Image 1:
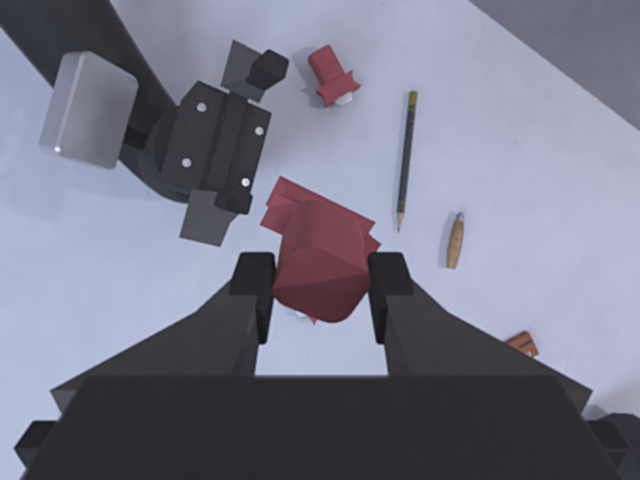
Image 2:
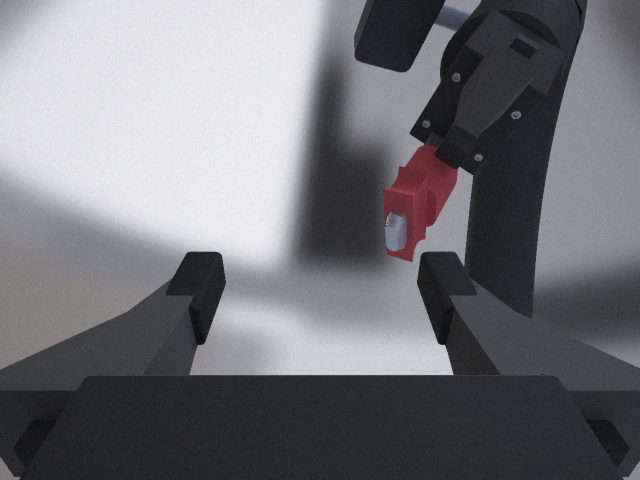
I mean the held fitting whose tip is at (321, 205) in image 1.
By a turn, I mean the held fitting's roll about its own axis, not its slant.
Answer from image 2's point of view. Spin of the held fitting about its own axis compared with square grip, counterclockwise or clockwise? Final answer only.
Counterclockwise
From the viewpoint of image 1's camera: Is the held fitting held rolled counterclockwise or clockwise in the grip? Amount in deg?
28° clockwise
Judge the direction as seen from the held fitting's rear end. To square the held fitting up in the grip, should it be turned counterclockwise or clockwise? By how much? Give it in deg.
28° counterclockwise
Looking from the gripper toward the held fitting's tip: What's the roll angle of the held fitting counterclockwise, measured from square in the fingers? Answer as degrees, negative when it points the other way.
-28
